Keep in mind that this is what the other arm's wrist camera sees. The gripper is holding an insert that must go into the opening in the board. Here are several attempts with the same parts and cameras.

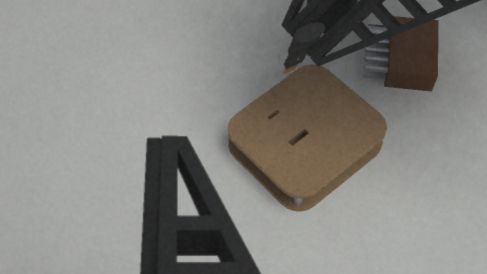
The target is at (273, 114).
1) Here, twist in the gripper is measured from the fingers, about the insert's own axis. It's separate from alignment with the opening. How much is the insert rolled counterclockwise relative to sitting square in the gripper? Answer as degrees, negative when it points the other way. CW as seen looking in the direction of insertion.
-16
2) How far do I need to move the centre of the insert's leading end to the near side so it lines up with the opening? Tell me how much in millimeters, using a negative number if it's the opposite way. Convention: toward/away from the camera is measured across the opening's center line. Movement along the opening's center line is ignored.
5
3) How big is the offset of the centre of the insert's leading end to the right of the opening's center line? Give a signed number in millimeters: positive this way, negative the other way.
5

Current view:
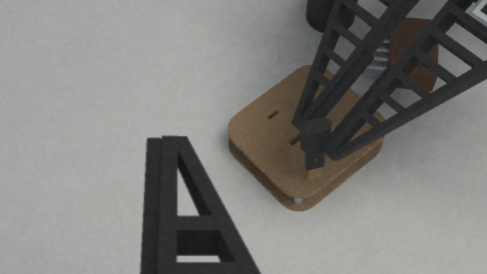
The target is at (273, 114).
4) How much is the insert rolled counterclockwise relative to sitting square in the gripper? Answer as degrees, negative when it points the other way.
-28
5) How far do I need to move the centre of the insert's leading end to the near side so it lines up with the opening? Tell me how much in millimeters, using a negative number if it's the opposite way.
-29
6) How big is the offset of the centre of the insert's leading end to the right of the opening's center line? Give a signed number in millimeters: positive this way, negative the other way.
19
